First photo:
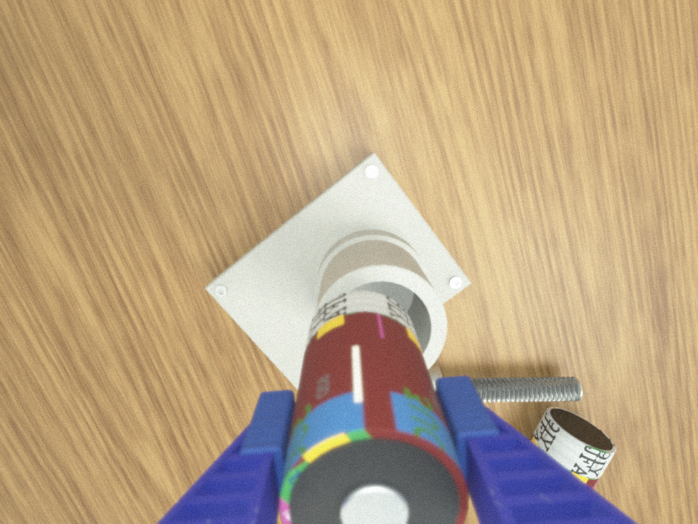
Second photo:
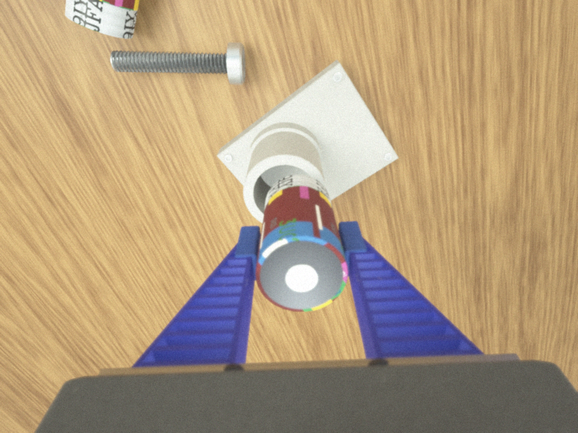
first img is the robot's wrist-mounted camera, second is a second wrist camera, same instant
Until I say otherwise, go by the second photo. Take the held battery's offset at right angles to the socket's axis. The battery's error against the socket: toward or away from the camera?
Away
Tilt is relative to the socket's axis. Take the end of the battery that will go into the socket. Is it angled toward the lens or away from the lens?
Away from the lens
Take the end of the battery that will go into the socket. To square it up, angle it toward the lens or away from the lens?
Toward the lens
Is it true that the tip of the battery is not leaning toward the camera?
Yes
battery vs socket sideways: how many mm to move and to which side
6.7 mm, left
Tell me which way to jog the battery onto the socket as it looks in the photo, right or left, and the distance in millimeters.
Left, 6.7 millimeters
